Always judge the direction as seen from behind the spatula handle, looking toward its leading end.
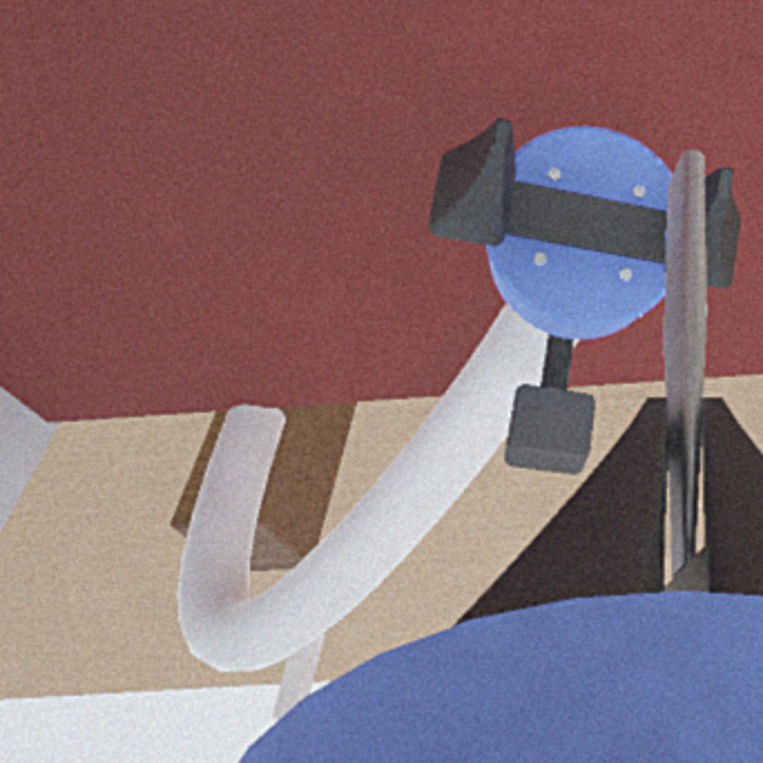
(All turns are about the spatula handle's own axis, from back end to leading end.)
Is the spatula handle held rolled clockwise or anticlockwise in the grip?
clockwise

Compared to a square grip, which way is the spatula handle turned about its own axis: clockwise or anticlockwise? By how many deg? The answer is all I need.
clockwise, 21 deg
